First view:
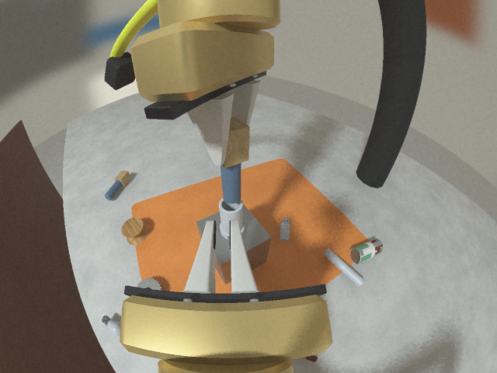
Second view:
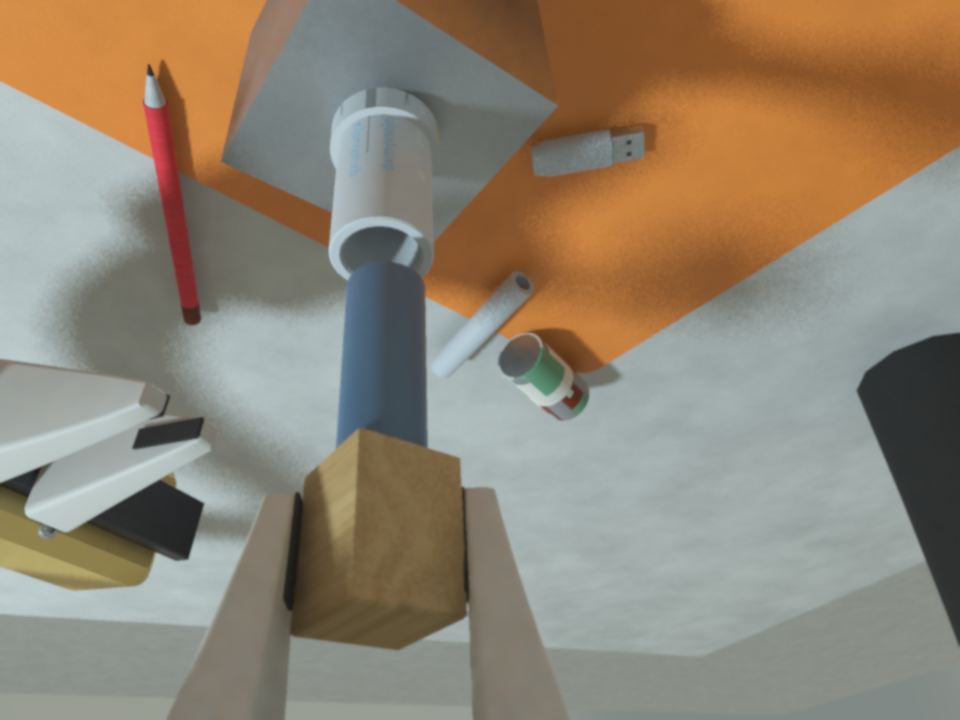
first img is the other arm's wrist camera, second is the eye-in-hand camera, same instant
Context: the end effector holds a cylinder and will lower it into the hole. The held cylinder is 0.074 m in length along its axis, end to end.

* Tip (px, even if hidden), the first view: (232, 198)
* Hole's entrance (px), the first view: (230, 203)
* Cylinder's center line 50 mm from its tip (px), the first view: (230, 152)
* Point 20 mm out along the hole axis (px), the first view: (230, 188)
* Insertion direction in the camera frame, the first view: [-0.03, 0.74, 0.67]
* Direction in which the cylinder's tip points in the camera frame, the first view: [-0.03, 0.74, 0.67]
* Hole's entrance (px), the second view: (381, 256)
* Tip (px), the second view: (386, 283)
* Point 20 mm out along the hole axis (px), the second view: (379, 326)
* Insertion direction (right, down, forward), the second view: [-0.06, -0.81, 0.59]
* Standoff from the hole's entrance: 7.0 mm
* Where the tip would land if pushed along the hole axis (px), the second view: (387, 260)
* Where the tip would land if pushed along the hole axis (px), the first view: (232, 203)

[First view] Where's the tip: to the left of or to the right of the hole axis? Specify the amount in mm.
Right, 1.5 mm

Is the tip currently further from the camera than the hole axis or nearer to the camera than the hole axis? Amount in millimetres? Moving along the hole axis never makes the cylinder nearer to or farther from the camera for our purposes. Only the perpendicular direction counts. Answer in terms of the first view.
Further, 0.5 mm
